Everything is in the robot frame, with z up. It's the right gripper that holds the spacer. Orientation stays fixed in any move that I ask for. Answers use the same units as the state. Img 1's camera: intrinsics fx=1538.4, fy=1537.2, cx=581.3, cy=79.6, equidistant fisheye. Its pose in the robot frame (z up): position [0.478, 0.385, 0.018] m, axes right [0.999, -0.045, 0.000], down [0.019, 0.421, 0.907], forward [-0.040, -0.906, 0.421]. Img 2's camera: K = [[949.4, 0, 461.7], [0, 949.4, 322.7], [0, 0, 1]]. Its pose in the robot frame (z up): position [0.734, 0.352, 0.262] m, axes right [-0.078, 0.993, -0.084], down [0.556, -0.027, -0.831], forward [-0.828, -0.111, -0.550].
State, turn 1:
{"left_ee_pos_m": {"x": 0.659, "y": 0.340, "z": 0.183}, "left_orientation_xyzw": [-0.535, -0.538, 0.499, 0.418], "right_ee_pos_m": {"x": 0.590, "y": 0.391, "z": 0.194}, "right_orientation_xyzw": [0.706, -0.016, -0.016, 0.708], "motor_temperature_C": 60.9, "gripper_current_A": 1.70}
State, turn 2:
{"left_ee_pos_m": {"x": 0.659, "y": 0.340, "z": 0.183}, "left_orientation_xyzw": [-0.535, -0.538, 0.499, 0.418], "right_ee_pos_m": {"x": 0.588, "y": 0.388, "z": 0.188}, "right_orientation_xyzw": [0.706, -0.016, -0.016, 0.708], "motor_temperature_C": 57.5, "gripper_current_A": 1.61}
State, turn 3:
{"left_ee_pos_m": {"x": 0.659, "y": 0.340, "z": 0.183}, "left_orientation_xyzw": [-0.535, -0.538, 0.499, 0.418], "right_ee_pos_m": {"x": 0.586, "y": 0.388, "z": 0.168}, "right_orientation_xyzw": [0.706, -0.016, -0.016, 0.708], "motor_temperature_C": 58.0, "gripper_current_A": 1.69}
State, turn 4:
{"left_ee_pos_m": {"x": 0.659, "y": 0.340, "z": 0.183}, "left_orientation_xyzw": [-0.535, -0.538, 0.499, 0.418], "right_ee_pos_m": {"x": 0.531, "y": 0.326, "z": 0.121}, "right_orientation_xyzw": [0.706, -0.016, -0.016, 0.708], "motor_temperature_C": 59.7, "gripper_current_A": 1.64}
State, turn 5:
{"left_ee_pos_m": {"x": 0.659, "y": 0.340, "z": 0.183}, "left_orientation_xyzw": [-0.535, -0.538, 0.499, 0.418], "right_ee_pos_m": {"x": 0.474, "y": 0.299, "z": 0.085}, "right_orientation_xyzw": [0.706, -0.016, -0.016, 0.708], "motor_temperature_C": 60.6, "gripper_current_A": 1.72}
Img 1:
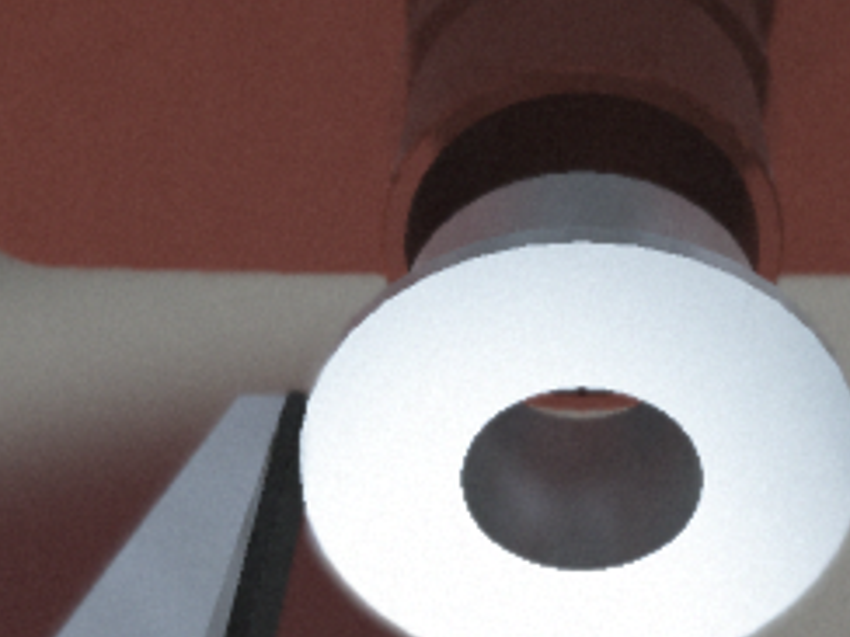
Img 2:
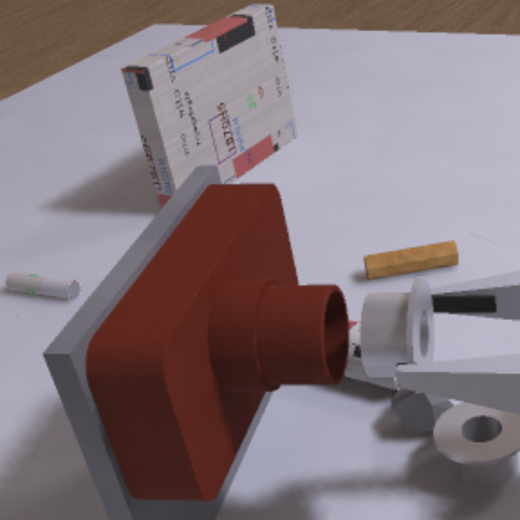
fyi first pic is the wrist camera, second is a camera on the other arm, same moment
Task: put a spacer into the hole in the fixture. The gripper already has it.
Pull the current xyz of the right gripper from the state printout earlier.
{"x": 0.474, "y": 0.299, "z": 0.085}
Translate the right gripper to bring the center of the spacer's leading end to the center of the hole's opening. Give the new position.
{"x": 0.474, "y": 0.287, "z": 0.085}
